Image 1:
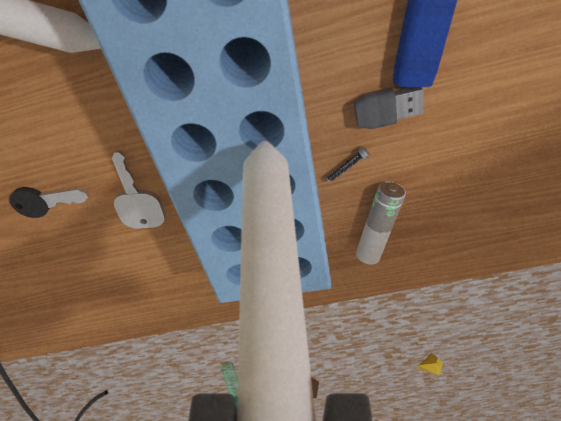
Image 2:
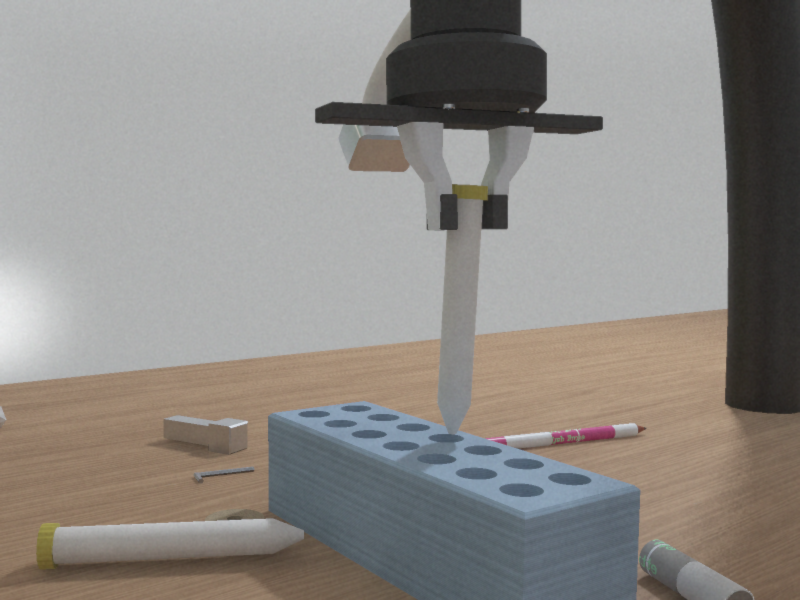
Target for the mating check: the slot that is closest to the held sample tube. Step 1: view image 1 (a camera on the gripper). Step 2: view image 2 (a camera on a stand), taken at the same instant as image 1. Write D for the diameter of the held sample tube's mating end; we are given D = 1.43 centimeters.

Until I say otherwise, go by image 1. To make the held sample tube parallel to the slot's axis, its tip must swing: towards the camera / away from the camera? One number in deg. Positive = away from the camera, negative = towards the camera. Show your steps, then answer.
Tip at (264, 145)
50 mm back along its center line: (269, 257)
If it were straight, that would be at (263, 254)
The difference has a component of 3.4 px away from the camera
At about 2.71 px/mm, that's 3.4 / 2.71 = 1.3 mm
Its tail end leans asin(1.3 / 50) = 1° that way, so its tip points towards the camera
=> 1
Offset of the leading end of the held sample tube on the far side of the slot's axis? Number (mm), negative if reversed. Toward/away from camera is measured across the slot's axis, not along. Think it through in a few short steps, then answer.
Image 1: tip at (264, 145), slot at (261, 131)
Image 2: tip at (452, 433), slot at (446, 438)
Let g be the gap along the axis, d the offset away from image 1's camera, and s the offset to the right in image 1
s ≈ 1.1 mm
In image 1 it looks 4.5 mm out along the axis: 0.51 g + 0.86 d - 0.01 s = 4.5
In image 2 it looks 2.1 mm out along the axis: 0.97 g - 0.22 d + 0.11 s = 2.1
Solving: g = 2.8 mm, d = 3.6 mm
=> 3.6
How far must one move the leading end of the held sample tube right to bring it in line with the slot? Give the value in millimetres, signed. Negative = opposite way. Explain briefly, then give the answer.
Tip at (264, 145), slot at (261, 131)
Gap along the axis ≈ 2.9 mm
Pushed straight in, it lands at (264, 140)
Its miss has a component of 3.3 px right
Scale that way ≈ 2.93 px/mm
Offset = 3.3 / 2.93 = 1.1 mm
=> -1.1
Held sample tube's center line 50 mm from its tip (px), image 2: (459, 317)
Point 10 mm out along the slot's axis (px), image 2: (446, 415)
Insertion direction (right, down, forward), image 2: [-0.01, 1.00, 0.09]
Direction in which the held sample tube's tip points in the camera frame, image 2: [-0.05, 0.99, 0.10]
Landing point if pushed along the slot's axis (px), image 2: (452, 439)
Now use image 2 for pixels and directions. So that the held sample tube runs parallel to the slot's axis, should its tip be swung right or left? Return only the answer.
Right
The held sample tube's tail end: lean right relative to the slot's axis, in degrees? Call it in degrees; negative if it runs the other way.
2
